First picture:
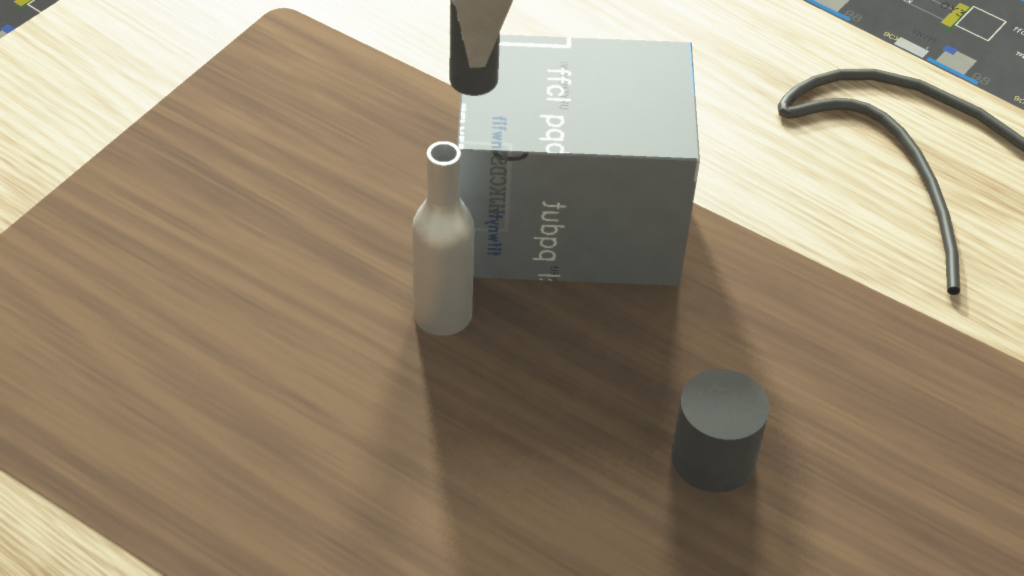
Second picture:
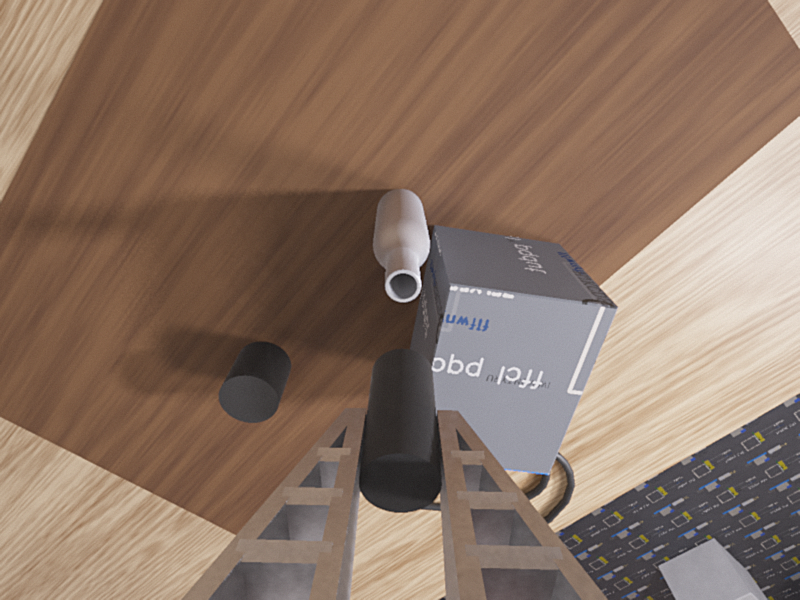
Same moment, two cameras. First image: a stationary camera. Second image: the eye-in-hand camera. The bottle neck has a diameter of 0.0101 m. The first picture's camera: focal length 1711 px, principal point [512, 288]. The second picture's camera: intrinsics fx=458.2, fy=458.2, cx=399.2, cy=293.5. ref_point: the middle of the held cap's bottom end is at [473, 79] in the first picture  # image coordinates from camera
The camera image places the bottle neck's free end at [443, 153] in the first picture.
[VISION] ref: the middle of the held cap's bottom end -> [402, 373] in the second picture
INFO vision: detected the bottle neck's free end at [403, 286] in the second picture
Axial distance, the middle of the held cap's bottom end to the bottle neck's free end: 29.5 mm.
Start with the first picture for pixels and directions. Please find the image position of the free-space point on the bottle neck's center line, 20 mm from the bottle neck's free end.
[444, 104]
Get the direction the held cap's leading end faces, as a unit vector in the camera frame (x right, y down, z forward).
[-0.04, 0.63, 0.77]
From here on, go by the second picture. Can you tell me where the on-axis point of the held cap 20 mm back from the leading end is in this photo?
[401, 435]
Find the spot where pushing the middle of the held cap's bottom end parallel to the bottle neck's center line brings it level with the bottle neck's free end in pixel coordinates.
[400, 312]
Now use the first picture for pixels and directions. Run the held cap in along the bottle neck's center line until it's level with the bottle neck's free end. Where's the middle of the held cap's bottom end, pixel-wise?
[471, 152]
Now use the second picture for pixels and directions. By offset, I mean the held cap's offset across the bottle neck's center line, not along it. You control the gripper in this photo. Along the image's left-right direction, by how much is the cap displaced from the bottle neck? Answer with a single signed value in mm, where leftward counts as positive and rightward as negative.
+0.9 mm
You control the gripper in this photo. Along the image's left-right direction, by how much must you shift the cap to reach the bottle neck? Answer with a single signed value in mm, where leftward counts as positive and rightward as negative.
-0.9 mm
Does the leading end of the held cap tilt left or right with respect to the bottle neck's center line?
Right
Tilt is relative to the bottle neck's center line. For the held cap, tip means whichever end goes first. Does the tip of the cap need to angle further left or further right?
Further left
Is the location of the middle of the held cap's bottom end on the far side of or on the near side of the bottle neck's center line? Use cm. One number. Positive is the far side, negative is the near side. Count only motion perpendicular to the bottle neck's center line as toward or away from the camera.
+0.84
